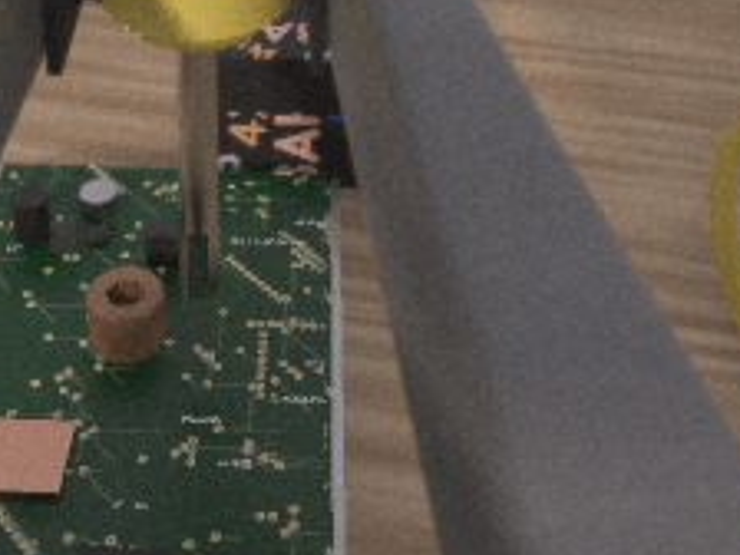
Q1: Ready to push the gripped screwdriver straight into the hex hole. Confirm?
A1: Not yet. Twist the gripped screwdriver 3° clockwise, as seen from its rear end. Move the gripped screwdriver 9.5 mm left and 4.0 mm away from the camera. Then push it straight in.
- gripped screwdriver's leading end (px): [199, 288]
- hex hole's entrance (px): [125, 291]
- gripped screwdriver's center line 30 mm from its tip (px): [197, 81]
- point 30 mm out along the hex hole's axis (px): [116, 91]
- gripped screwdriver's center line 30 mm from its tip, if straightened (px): [195, 82]
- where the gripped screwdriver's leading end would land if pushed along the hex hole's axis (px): [200, 308]
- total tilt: 1°
